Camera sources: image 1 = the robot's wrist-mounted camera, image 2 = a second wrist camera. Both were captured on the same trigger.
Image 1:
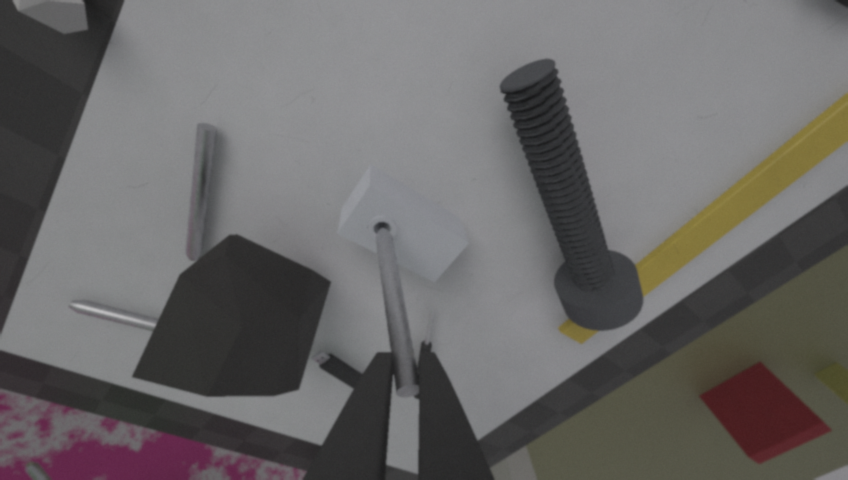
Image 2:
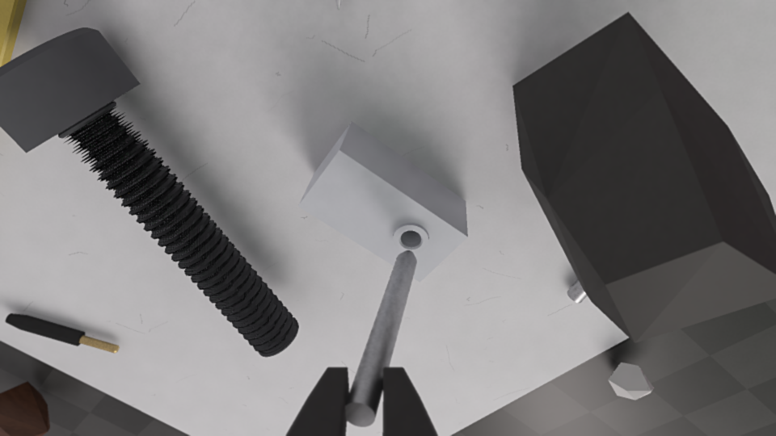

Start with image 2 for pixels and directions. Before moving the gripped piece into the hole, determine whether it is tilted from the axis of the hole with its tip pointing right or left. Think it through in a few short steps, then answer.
Tip at (408, 255)
50 mm back along its center line: (375, 363)
If it were straight, that would be at (393, 388)
The difference has a component of 21.1 px left
At about 4.4 px/mm, that's 21.1 / 4.4 = 4.8 mm
Its tail end leans asin(4.8 / 50) = 6° that way, so its tip points right
So: right

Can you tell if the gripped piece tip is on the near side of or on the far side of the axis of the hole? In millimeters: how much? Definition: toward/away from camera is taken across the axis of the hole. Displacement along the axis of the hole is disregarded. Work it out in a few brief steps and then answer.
Image 2: tip at (408, 255), hole at (410, 239)
Image 1: tip at (382, 231), hole at (382, 229)
Let g be the gap along the axis, d the offset away from image 2's camera, and s the offset to the right in image 2
s ≈ -0.2 mm
In image 2 it looks 4.9 mm out along the axis: 0.59 g + 0.81 d = 4.9
In image 1 it looks 0.7 mm out along the axis: 0.52 g - 0.85 d - 0.01 s = 0.7
Solving: g = 5.1 mm, d = 2.3 mm
So: 2.3 mm to the far side

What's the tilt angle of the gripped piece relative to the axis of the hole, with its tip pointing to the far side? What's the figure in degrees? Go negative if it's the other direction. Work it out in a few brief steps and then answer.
Tip at (408, 255)
50 mm back along its center line: (375, 363)
If it were straight, that would be at (393, 388)
The difference has a component of 19.7 px to the near side
At about 2.83 px/mm, that's 19.7 / 2.83 = 7.0 mm
Its tail end leans asin(7.0 / 50) = 8° that way, so its tip points to the far side
So: 8

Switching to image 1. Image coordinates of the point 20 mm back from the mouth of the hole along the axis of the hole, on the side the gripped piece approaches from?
(382, 258)

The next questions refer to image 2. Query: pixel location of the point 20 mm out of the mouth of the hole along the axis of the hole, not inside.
(406, 280)

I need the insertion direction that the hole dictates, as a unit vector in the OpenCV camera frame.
[0.10, -0.56, 0.83]

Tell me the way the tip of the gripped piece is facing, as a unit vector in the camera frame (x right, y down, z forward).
[0.19, -0.42, 0.89]

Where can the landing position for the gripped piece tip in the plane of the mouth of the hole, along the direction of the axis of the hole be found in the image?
(409, 245)

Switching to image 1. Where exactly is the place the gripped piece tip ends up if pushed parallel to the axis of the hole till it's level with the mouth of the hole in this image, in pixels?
(382, 224)

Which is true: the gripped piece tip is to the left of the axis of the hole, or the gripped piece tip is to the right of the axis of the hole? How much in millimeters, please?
0.2 mm right
